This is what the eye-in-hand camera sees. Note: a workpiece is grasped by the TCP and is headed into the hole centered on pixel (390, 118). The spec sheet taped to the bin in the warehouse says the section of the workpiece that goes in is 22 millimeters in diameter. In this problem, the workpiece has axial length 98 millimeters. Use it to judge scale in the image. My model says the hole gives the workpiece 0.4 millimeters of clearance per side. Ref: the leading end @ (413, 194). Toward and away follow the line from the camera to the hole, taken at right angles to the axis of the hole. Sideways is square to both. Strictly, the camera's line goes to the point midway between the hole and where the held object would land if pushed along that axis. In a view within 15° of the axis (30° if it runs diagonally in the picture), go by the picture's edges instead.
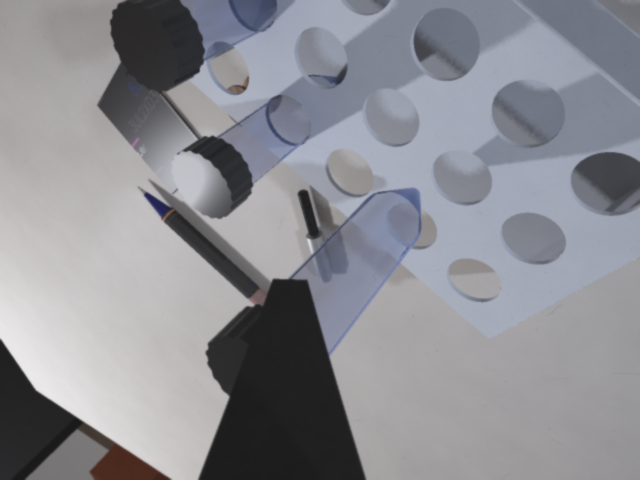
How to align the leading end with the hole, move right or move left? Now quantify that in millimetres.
24.9 mm left
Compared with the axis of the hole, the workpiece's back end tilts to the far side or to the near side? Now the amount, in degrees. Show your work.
Leading end at (413, 194)
50 mm back along its center line: (348, 269)
If it were straight, that would be at (346, 278)
The difference has a component of 7.5 px to the near side
At about 2.12 px/mm, that's 7.5 / 2.12 = 3.5 mm
Its back end leans asin(3.5 / 50) = 4° that way, so its leading end points to the far side
Answer: 4° to the near side
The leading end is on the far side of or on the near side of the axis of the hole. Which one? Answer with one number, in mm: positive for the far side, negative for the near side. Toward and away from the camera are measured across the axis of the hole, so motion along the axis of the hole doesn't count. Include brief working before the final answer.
Leading end at (413, 194), hole at (390, 118)
Gap along the axis ≈ 12.1 mm
Pushed straight in, it lands at (426, 178)
Its miss has a component of 20.0 px to the far side
Scale that way ≈ 2.22 px/mm
Offset = 20.0 / 2.22 = 9.0 mm
Answer: 9.0
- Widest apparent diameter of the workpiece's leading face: 15 px
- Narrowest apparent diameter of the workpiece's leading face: 12 px
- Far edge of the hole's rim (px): (374, 138)
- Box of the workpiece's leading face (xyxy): [406, 187, 420, 200]
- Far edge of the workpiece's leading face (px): (409, 198)
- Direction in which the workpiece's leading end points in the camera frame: [0.51, -0.51, 0.70]
